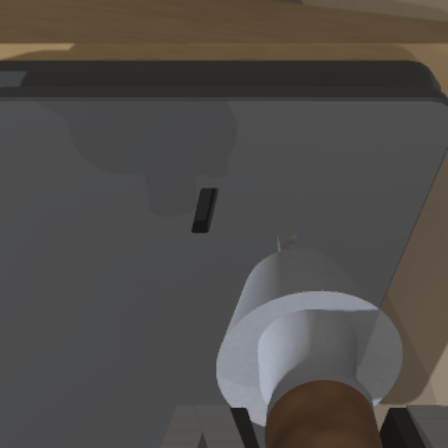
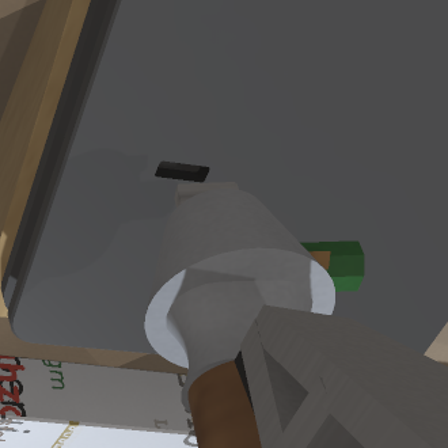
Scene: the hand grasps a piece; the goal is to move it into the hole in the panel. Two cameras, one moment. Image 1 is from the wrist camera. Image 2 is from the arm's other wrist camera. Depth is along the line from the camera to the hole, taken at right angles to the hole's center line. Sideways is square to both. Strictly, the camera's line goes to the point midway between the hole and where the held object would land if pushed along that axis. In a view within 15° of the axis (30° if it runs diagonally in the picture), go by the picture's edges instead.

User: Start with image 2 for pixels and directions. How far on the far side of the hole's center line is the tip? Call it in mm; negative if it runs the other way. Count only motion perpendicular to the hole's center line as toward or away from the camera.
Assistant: -8.3
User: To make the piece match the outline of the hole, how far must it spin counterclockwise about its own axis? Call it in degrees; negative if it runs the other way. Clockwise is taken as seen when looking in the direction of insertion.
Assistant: -15
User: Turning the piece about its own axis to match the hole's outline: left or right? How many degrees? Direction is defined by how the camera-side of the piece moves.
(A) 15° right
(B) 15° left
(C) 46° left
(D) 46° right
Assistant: A
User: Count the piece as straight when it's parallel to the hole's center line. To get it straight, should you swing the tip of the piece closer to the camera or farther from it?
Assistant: farther
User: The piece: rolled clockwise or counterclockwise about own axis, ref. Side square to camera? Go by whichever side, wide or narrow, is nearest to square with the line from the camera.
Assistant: Clockwise
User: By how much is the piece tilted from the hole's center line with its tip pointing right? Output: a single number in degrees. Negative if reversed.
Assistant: 9
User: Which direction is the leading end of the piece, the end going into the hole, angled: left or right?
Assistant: right
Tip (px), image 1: (287, 257)
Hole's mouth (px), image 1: (204, 210)
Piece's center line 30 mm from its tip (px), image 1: (317, 418)
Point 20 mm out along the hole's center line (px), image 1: (230, 305)
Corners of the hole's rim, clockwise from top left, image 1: (200, 188), (219, 188), (208, 232), (190, 232)
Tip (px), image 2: (205, 189)
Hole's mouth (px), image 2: (182, 171)
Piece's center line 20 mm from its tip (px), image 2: (235, 305)
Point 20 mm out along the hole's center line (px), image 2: (228, 254)
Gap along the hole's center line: 16.5 mm
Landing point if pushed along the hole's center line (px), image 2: (167, 124)
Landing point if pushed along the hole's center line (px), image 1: (260, 181)
